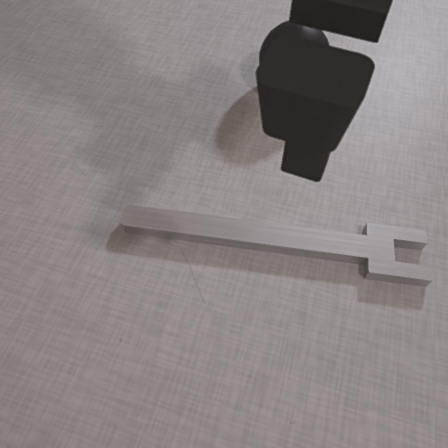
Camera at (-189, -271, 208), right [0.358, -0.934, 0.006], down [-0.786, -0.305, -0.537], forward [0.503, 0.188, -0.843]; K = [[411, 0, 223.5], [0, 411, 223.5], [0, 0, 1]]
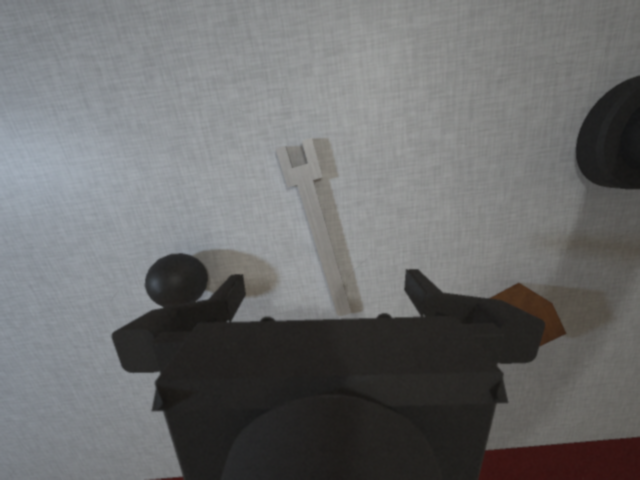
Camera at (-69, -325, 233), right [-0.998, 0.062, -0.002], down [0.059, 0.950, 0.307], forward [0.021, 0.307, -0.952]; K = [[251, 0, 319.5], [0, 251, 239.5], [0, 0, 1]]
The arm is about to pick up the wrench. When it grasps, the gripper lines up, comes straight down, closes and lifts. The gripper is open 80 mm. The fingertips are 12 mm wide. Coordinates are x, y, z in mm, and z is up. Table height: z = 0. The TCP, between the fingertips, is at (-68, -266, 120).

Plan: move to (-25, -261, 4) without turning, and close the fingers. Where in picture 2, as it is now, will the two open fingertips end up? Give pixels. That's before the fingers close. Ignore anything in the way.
(236, 233) and (320, 230)

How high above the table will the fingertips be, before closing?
4 mm

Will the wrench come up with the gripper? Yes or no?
No

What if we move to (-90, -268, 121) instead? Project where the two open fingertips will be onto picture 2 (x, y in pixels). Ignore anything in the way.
(288, 278) and (451, 273)

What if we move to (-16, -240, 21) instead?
(224, 261) and (312, 258)

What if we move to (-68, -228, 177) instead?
(213, 467) and (454, 462)

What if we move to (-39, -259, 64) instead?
(228, 259) and (339, 255)

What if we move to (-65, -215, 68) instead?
(271, 312) and (376, 309)

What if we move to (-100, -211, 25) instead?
(317, 286) and (404, 284)

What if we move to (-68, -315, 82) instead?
(250, 179) and (387, 174)

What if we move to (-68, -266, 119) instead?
(246, 283) and (405, 278)
